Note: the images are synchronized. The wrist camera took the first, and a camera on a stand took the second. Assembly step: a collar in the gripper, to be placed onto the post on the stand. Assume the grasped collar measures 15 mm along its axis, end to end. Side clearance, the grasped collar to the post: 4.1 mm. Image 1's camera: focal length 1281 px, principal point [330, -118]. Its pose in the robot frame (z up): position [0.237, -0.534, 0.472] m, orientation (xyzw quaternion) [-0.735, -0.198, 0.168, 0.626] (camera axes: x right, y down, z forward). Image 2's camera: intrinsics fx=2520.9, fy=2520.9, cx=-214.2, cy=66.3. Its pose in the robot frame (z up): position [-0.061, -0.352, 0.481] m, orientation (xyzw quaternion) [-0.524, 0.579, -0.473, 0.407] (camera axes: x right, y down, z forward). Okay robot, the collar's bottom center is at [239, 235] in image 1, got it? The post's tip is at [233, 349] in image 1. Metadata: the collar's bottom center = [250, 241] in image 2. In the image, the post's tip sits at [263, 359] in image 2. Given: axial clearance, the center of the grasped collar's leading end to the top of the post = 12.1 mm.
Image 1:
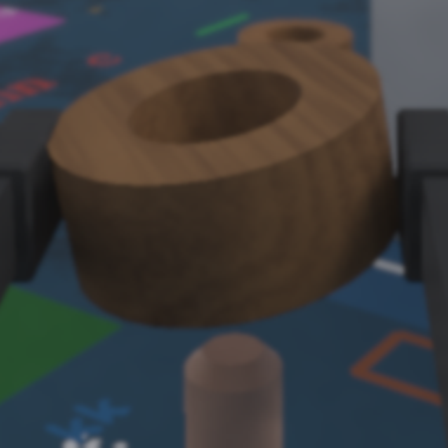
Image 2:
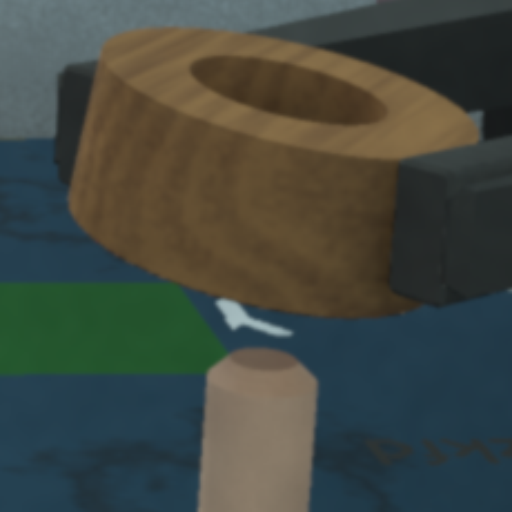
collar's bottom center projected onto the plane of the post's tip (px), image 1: [240, 338]
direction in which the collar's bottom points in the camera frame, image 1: [0.15, 0.96, 0.23]
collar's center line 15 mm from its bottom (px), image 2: [287, 93]
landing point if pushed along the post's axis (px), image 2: [242, 361]

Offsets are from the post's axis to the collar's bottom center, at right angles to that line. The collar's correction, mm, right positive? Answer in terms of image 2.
2.0 mm

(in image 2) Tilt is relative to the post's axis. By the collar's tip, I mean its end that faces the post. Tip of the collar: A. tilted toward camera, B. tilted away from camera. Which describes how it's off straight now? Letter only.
B

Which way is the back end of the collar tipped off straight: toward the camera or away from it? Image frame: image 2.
The back end is tipped toward the camera.

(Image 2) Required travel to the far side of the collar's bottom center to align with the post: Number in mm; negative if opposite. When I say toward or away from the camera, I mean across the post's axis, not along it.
1.2

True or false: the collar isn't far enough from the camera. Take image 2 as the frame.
True
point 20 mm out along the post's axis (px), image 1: [230, 174]
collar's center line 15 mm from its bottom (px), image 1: [216, 108]
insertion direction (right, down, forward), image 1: [0.00, 0.99, 0.16]

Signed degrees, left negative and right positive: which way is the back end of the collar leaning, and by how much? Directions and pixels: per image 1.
-9.0°

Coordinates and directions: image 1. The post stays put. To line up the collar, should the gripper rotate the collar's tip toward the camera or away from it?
Rotate the tip 3.4° toward the camera.
